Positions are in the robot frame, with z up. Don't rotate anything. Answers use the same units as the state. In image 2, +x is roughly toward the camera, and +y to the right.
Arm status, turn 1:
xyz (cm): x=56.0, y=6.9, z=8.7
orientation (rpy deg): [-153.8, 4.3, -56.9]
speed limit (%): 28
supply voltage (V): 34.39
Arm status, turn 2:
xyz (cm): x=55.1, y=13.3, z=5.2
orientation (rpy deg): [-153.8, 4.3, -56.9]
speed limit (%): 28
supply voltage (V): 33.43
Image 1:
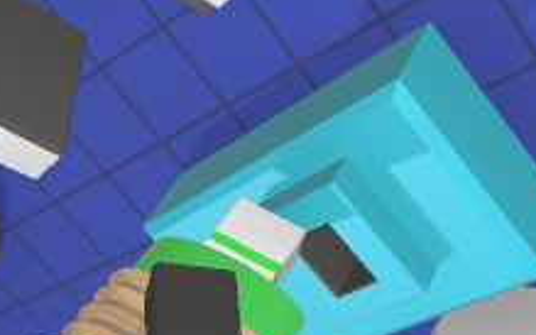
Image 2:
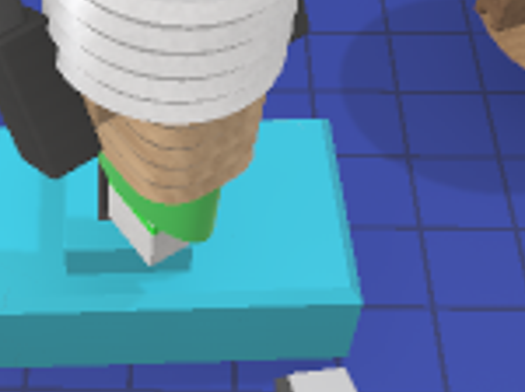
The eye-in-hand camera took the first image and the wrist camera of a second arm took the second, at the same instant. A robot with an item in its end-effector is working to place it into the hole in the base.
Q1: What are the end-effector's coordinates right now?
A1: x=55.1, y=13.3, z=5.2

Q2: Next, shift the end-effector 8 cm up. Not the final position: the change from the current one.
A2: x=0.0, y=0.0, z=8.0

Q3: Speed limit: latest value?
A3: 28%
